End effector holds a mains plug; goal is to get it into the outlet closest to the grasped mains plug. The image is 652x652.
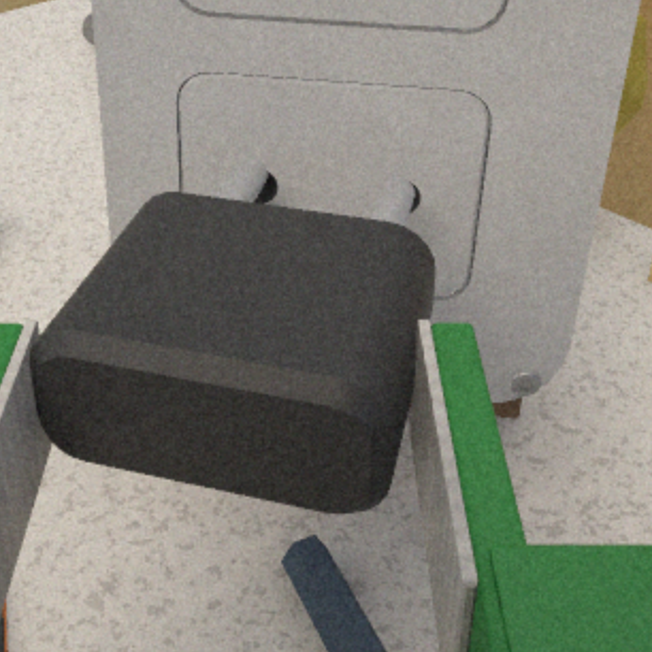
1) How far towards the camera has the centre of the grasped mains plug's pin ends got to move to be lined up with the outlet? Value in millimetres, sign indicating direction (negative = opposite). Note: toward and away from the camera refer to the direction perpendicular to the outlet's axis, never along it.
-4.3
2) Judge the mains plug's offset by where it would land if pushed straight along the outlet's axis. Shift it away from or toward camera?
Away
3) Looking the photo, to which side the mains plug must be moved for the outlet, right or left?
Right
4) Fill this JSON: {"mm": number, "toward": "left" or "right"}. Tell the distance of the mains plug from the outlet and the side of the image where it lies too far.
{"mm": 0.8, "toward": "left"}
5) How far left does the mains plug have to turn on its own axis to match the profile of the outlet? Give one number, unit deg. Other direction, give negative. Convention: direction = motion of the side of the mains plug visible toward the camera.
-1
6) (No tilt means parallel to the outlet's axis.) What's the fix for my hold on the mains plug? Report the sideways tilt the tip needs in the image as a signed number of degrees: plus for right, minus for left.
-8°
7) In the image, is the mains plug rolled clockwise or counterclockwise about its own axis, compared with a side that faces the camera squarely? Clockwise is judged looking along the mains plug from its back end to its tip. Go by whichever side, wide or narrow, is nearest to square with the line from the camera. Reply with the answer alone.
counterclockwise
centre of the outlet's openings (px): (327, 191)
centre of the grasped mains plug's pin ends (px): (323, 180)
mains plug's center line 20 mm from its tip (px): (280, 267)
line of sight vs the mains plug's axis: 32°
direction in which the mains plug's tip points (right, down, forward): [0.26, -0.45, 0.86]
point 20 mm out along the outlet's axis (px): (312, 280)
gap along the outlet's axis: 4.6 mm
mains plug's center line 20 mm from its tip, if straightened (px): (306, 272)
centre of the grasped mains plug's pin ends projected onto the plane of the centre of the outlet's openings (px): (327, 162)
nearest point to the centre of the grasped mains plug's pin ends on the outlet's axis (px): (324, 210)
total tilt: 8°
